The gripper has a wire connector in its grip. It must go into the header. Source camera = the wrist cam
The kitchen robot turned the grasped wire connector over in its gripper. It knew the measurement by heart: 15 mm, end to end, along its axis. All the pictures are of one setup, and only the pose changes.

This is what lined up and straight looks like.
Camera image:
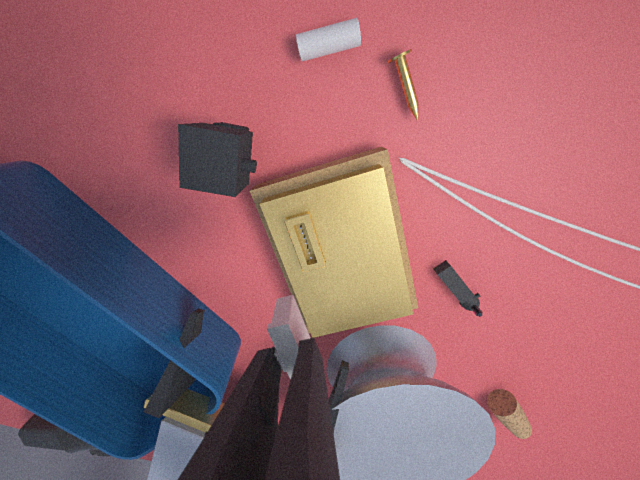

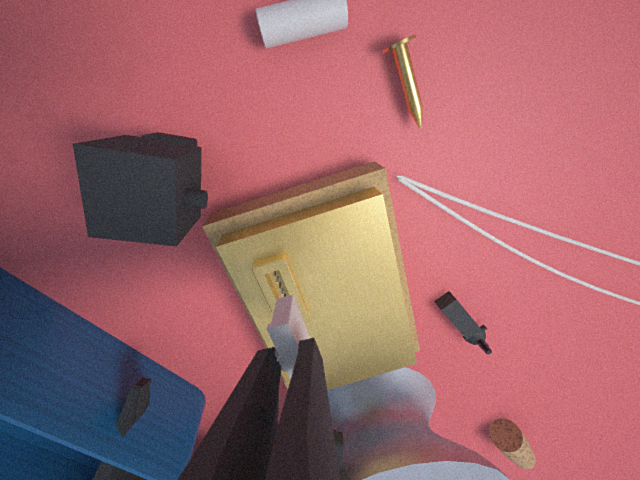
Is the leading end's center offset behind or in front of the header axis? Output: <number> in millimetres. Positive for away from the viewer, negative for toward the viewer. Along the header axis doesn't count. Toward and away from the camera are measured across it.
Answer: -3.7
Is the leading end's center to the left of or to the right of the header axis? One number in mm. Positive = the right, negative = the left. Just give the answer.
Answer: 5.1
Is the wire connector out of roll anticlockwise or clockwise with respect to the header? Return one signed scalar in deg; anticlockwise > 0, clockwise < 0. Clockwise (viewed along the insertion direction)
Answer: 0
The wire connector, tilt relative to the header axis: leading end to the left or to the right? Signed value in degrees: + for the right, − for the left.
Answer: 6
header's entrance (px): (282, 296)
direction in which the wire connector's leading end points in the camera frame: [0.00, -0.40, 0.92]

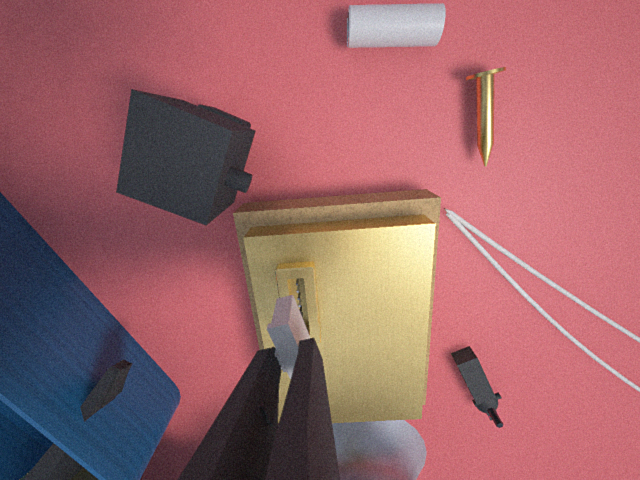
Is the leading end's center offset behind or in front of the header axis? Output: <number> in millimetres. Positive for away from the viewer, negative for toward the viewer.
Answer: 0.0
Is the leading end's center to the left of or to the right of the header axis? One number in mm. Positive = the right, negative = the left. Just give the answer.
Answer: 0.0
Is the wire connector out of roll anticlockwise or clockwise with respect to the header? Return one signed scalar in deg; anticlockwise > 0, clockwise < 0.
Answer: 12
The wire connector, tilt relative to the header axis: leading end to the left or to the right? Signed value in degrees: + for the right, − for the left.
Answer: -1
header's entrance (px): (299, 308)
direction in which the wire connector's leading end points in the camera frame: [0.00, -0.40, 0.92]

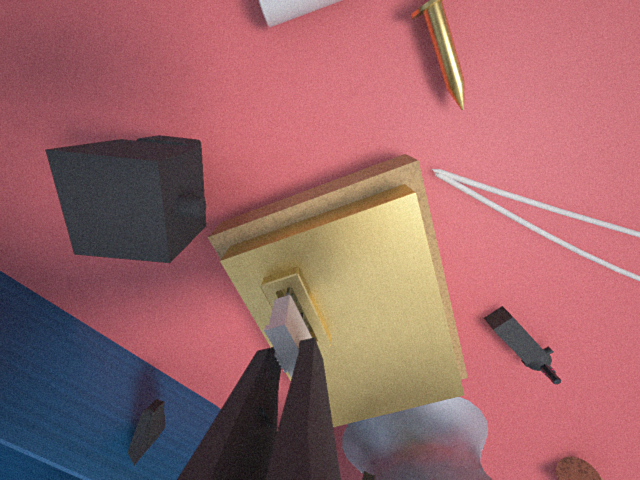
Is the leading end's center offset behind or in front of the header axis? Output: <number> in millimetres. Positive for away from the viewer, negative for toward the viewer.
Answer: 0.0
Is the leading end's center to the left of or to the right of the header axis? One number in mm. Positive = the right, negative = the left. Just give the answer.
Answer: 0.0
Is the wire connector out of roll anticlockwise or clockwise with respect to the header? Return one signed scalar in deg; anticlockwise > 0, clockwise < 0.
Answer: 0
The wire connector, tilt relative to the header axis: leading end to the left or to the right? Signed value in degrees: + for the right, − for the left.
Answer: 0
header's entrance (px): (297, 317)
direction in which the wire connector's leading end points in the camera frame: [0.00, -0.41, 0.91]
